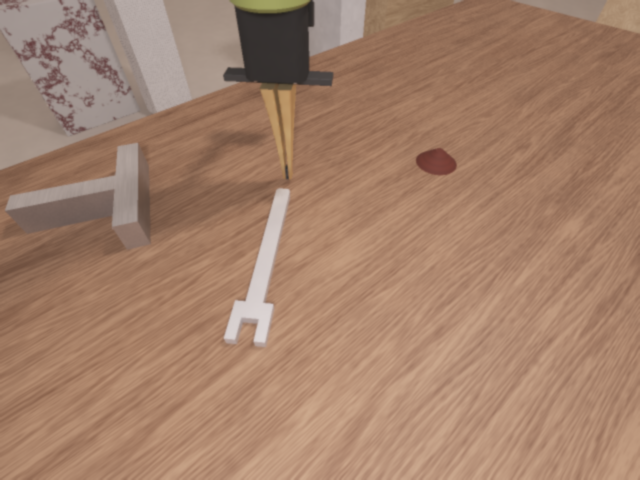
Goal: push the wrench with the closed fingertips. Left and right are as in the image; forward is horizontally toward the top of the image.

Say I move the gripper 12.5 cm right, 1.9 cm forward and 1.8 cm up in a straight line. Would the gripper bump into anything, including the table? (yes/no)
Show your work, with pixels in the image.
Path of the gripper's tip: (288, 177) to (399, 153)
Height above the table: 0.4 cm to 2.2 cm
Nothing is in the way.
Answer: no
